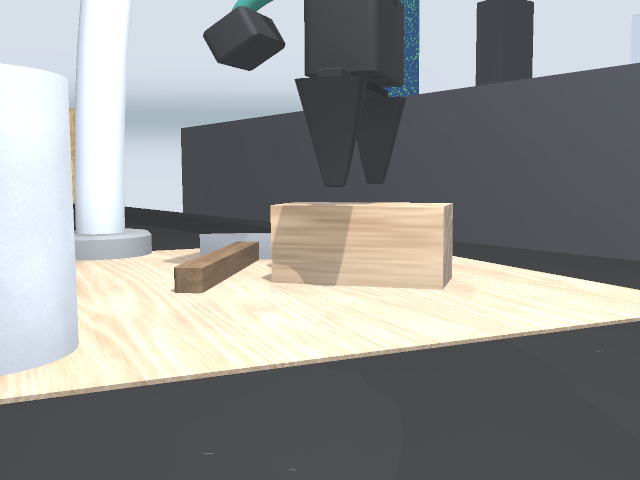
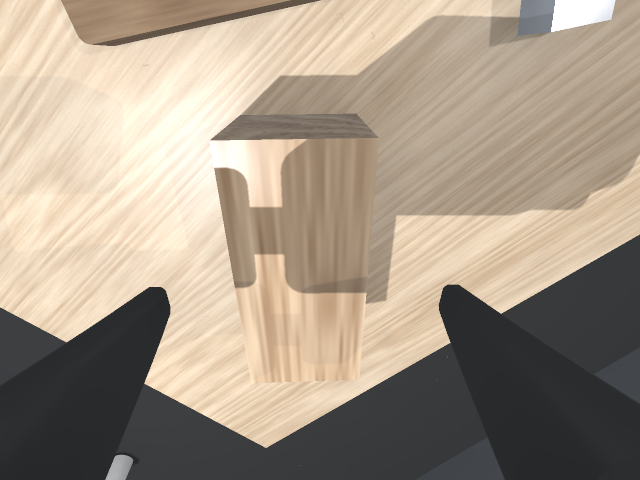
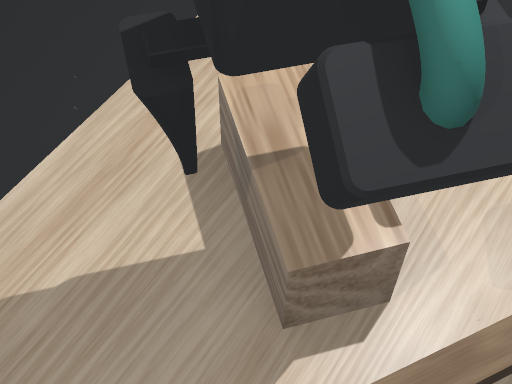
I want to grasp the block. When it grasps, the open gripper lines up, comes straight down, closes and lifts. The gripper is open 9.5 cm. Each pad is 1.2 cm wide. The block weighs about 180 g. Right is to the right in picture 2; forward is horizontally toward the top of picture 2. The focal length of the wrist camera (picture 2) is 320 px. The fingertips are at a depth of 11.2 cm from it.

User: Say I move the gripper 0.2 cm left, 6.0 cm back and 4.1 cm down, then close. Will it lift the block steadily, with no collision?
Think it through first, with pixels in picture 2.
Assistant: Open fingertips: [218, 337] and [390, 334]
Their height above the table: 2.3 cm
Way in: clear.
The fingers overlap it by 2.8 cm from their tips.
Width at the pads: 5.1 cm
Once gripped, the pads press on it head-on.
Weight: about 180 g
Center of mass: [302, 252], 5.5 cm horizontally from the middle of where it's gripped
The pads can hold that.
Answer: Yes

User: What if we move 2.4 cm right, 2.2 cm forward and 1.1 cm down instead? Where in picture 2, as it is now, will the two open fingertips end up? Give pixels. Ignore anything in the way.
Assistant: [236, 226] and [506, 226]

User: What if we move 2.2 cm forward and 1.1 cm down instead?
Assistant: [165, 227] and [440, 227]
